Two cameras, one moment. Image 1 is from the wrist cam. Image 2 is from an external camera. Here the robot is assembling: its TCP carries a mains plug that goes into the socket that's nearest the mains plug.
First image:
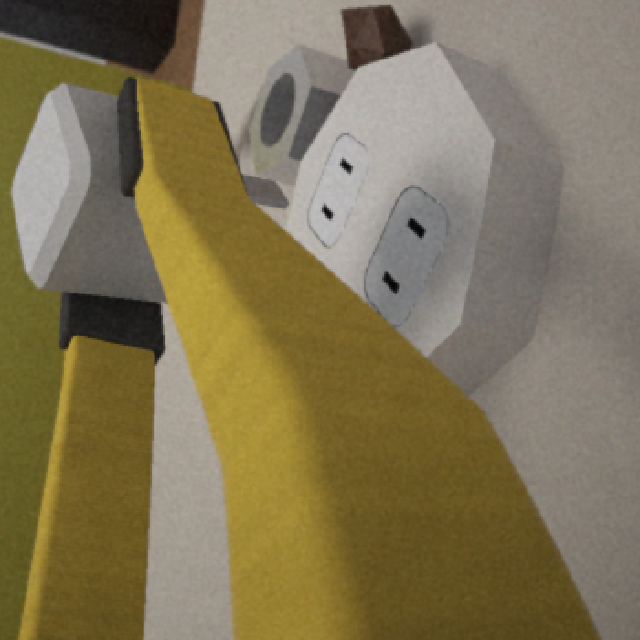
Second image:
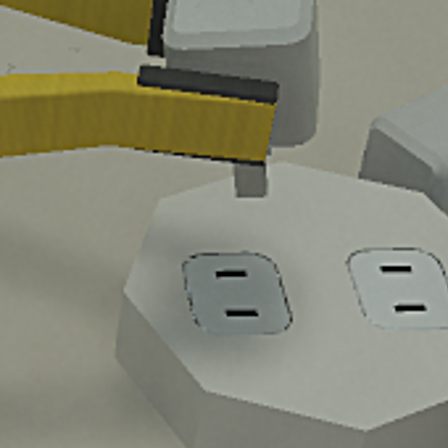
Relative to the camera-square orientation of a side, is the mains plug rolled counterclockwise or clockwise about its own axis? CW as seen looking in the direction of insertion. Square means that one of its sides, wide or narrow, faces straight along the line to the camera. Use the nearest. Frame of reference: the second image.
Clockwise
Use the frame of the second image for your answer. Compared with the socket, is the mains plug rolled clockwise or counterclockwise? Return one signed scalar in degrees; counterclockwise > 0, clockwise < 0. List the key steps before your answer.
Across its tip, its midline runs from x=238, y=175 to x=269, y=174
Matched to the socket, that would run from x=239, y=178 to x=269, y=172
So it's rolled about 15° clockwise
=> -15
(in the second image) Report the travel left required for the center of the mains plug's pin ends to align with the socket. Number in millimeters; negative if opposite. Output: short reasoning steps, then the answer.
Tip at x=254, y=175, socket at x=236, y=293
Gap along the axis ≈ 32.8 mm
Pushed straight in, it lands at x=231, y=293
Its miss has a component of 5.0 px left
Scale that way ≈ 4.6 px/mm
Offset = 5.0 / 4.6 = 1.1 mm
=> -1.1
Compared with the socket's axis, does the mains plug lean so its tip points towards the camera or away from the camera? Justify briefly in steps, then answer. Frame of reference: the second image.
If it were straight, the mains plug would be seen about 53° from end-on
It's seen about 49° from end-on
Its rear end leans 53 - 49 = 4° towards the camera, so its tip points away from the camera
=> Away
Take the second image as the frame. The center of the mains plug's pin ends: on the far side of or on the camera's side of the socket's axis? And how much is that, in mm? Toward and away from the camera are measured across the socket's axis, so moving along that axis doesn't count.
0.4 mm to the camera's side
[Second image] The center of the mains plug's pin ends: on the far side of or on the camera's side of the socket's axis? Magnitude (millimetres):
0.4 mm to the camera's side
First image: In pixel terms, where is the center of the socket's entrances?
x=403, y=255
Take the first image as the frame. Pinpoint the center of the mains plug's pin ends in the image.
x=265, y=221
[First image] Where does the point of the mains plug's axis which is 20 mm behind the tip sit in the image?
x=172, y=205
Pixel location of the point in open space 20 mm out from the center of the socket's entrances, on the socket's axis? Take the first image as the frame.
x=322, y=234
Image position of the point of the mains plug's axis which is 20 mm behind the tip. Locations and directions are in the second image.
x=247, y=98
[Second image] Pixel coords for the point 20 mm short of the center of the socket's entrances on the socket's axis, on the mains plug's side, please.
x=250, y=222
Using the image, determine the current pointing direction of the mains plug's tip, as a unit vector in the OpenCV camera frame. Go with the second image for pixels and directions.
[0.20, 0.64, 0.74]
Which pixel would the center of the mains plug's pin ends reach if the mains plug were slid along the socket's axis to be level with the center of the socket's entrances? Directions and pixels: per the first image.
x=406, y=257
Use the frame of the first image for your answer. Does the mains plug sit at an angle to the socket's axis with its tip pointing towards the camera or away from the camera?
Away
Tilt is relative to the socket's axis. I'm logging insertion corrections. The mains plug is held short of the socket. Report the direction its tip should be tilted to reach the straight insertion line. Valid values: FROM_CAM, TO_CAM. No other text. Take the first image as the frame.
TO_CAM
